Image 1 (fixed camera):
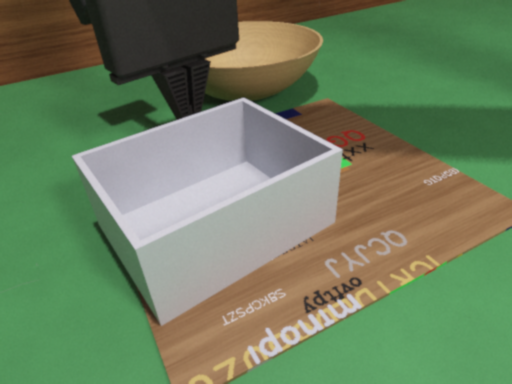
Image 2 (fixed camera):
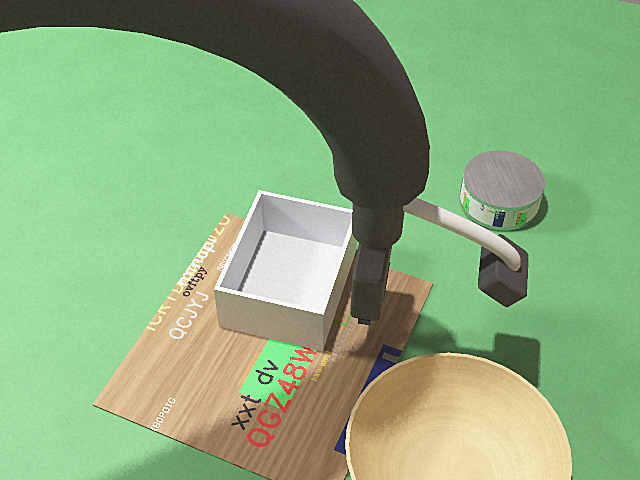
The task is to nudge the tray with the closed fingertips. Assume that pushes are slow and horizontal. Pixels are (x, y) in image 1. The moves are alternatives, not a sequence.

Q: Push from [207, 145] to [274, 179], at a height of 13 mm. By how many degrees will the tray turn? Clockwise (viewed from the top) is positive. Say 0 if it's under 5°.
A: 36

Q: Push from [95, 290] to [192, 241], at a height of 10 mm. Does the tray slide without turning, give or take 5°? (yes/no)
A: no

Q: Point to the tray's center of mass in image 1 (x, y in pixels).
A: [211, 199]

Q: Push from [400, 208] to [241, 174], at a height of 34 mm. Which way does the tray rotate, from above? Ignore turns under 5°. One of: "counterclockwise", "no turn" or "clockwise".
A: counterclockwise
